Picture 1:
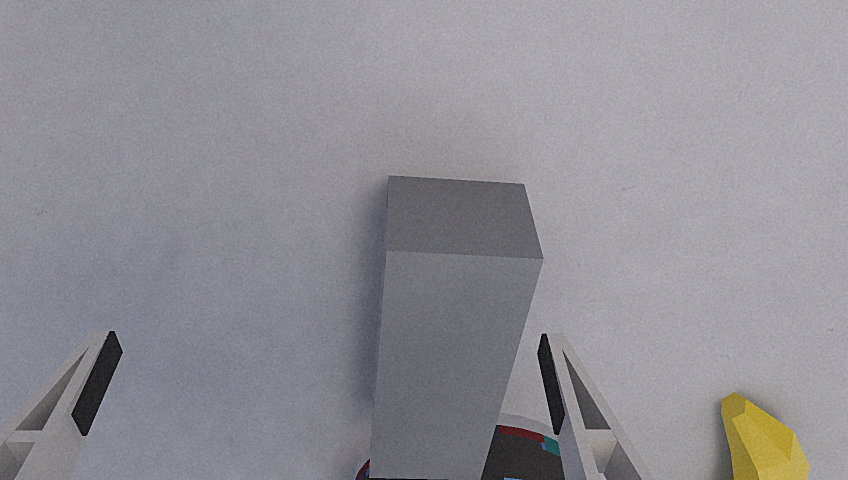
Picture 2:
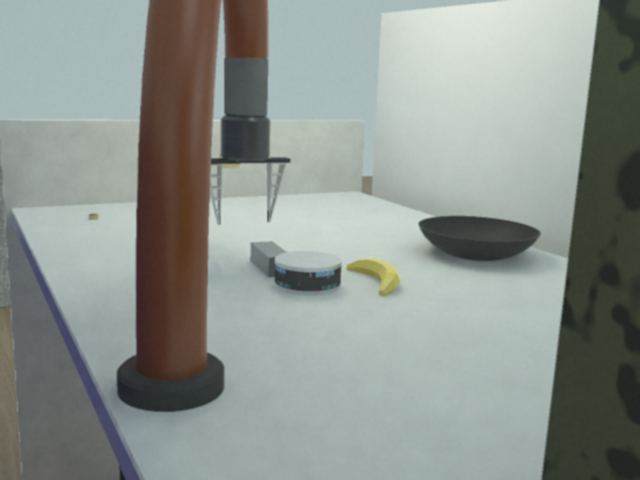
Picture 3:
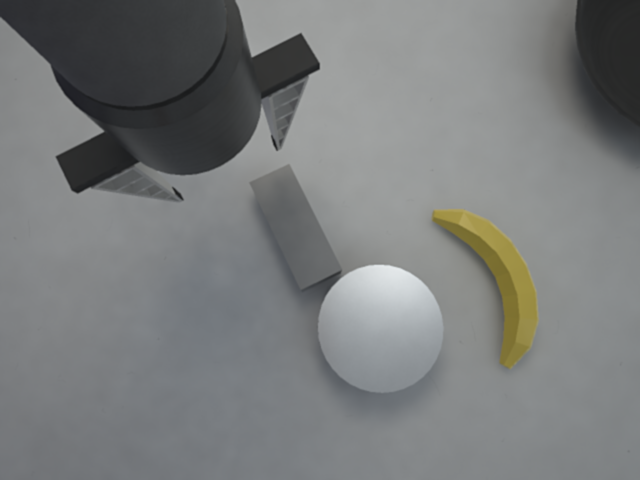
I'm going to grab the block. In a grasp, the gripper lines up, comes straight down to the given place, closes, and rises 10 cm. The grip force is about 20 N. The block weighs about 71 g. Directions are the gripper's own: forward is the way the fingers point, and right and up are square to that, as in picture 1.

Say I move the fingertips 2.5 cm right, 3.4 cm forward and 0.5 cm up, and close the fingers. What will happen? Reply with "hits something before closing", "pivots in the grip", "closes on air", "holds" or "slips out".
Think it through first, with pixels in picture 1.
Open fingertips: (295, 199) and (634, 204)
Their height above the table: 2.1 cm
Way in: clear.
Between the pads: nothing. They close 0.5 cm to the side of it.
Answer: closes on air
